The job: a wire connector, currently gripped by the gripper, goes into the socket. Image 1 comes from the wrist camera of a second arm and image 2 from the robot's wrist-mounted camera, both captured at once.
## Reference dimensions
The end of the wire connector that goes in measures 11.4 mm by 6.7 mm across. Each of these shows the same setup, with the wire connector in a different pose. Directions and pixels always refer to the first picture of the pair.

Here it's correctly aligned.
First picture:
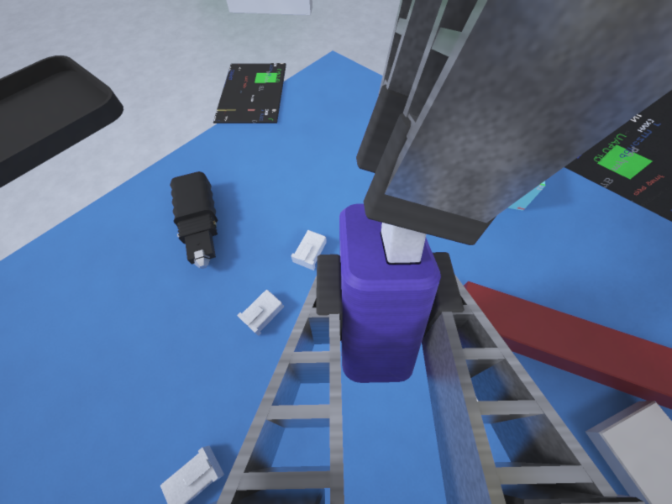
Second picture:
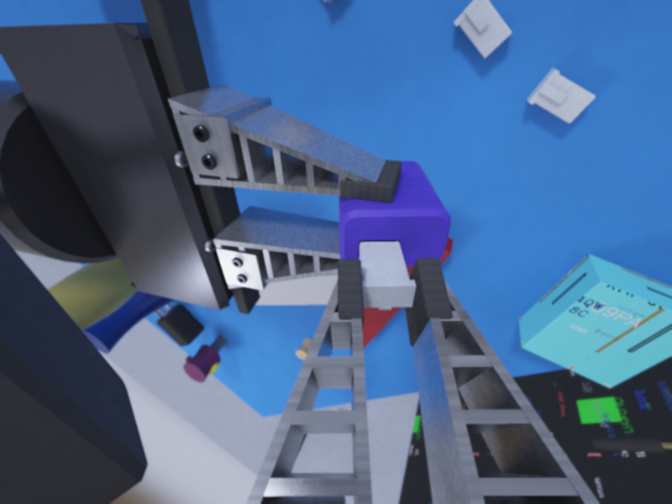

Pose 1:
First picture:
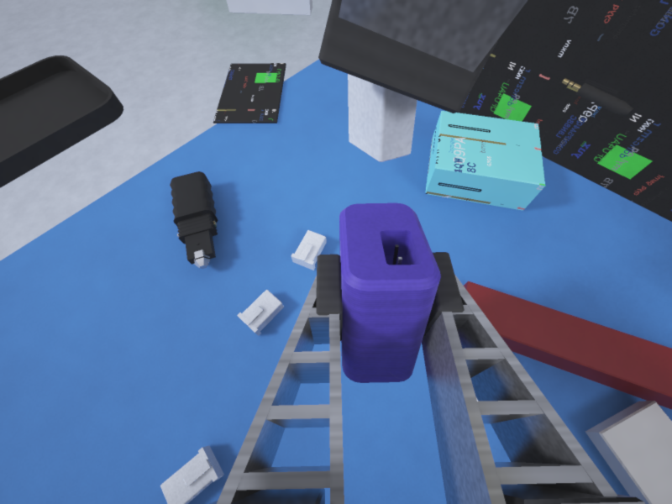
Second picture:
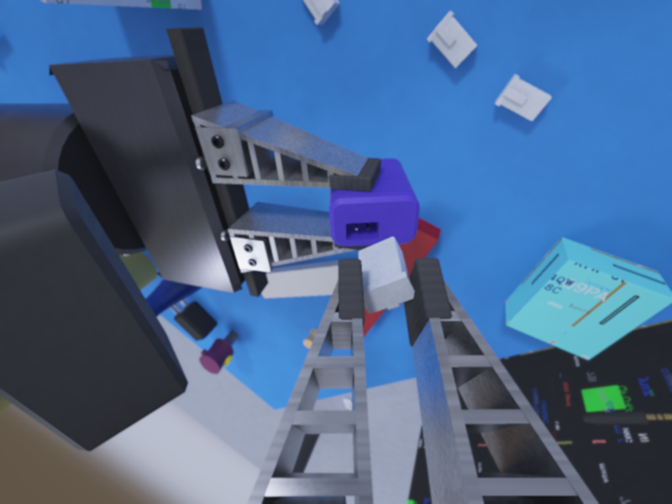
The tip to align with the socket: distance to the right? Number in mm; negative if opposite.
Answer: 6
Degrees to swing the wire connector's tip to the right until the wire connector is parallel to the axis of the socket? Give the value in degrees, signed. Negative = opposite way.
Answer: -1
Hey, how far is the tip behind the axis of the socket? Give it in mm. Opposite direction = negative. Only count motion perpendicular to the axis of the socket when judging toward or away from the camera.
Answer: 3
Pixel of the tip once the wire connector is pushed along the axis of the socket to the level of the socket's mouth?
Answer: (371, 236)
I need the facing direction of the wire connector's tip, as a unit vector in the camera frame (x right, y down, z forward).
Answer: [0.04, 0.75, 0.65]

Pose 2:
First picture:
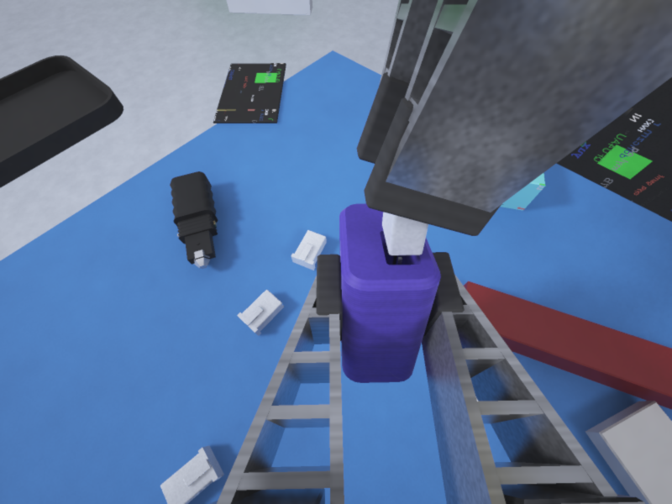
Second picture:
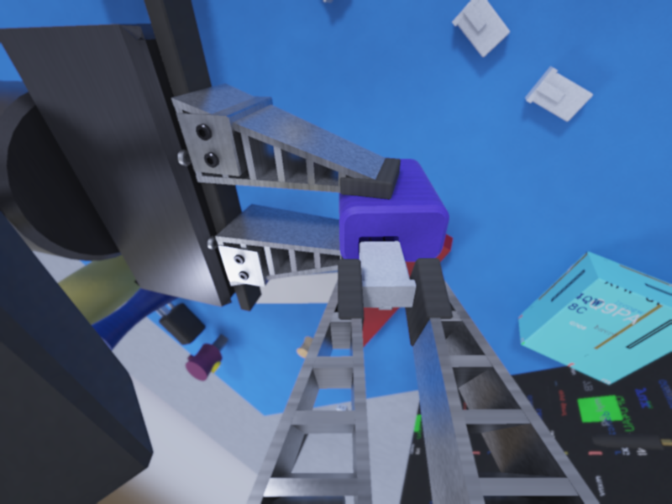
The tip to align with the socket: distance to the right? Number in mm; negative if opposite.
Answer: 0
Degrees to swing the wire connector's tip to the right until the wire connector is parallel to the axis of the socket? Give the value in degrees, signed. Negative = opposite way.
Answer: 0
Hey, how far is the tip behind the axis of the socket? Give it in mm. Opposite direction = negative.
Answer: 0
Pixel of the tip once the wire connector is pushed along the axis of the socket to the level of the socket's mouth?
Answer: (399, 246)
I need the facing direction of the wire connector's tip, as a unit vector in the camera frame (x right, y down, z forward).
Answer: [0.01, 0.77, 0.64]

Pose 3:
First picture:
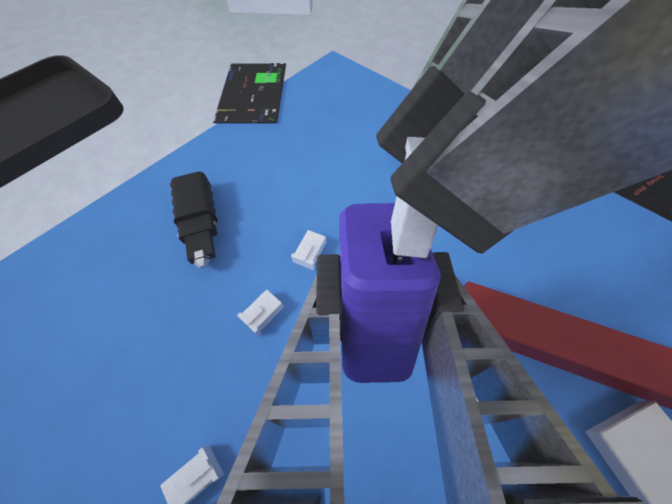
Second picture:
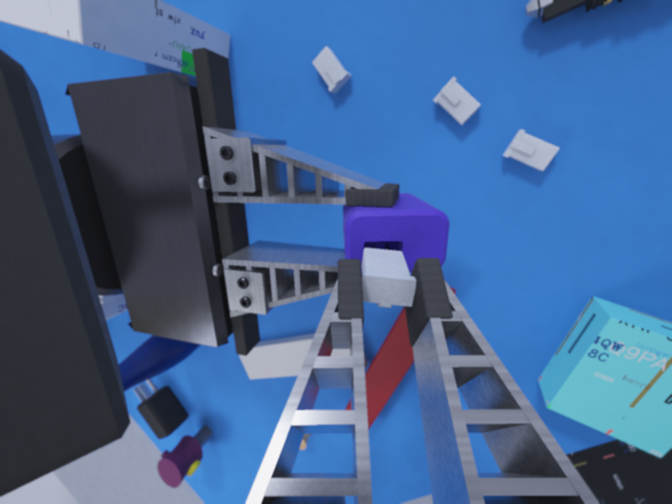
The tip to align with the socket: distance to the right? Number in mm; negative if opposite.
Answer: -1
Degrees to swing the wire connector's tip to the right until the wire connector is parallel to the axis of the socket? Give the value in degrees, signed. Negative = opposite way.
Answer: 5
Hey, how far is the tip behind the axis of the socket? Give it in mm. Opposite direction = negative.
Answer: 0
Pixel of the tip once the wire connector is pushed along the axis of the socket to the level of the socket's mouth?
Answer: (406, 248)
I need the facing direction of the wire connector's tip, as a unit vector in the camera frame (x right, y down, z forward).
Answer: [-0.05, 0.72, 0.69]
